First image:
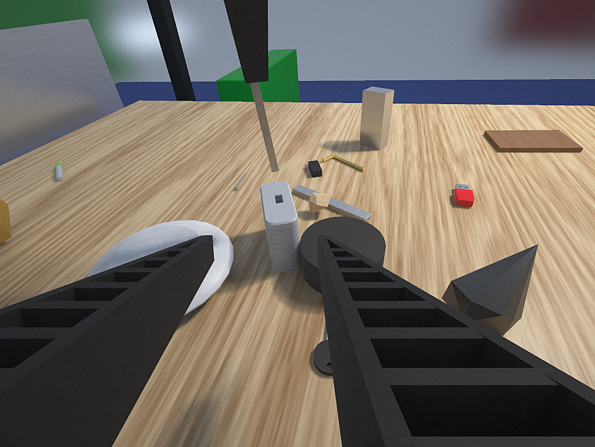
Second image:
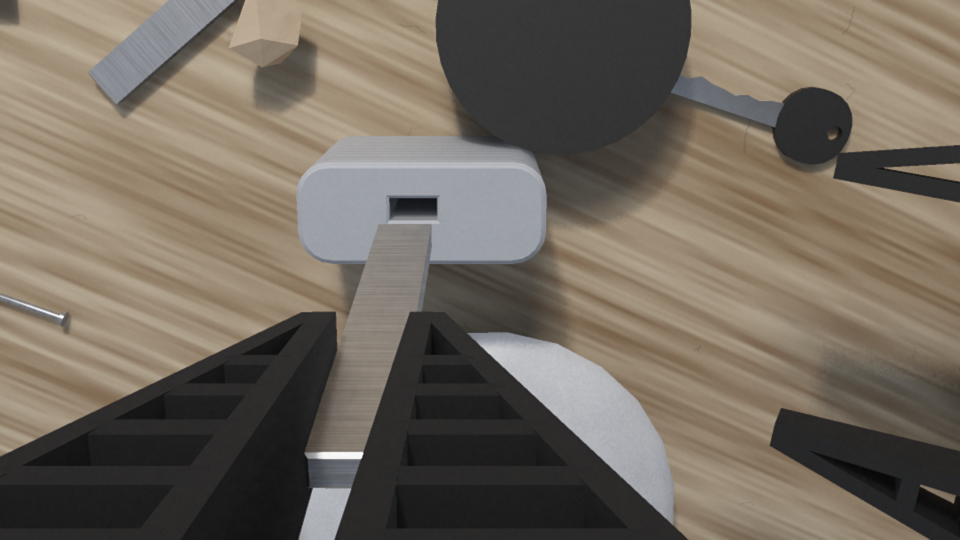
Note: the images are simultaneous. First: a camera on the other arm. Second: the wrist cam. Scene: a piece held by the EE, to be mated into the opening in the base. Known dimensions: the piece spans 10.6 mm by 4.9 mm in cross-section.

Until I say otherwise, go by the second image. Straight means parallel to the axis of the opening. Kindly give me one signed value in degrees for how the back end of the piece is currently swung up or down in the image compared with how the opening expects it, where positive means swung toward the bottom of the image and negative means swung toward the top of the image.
+6°
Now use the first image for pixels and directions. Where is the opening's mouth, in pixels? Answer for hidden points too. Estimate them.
[278, 198]
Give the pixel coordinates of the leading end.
[274, 168]
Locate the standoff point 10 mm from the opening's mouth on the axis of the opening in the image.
[277, 187]
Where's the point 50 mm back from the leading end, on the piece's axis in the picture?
[257, 95]
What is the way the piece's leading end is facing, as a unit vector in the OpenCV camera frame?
[0.16, 0.77, 0.61]
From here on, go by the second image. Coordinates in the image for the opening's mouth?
[413, 209]
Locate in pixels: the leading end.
[405, 234]
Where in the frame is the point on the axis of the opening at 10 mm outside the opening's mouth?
[410, 219]
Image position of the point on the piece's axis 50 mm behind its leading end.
[381, 337]
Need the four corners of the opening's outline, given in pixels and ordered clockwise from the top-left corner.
[388, 198], [437, 198], [437, 221], [389, 221]
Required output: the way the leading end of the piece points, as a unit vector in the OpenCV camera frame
[0.01, -0.35, 0.94]
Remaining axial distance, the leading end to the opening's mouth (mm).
25.2 mm
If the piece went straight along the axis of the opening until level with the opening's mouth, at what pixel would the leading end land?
[413, 209]
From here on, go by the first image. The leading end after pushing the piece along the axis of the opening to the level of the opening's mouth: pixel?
[278, 198]
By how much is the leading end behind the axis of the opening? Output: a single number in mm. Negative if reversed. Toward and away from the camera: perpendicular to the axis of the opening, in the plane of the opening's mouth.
-0.1
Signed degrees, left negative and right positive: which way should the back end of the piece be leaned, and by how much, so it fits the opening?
+6°
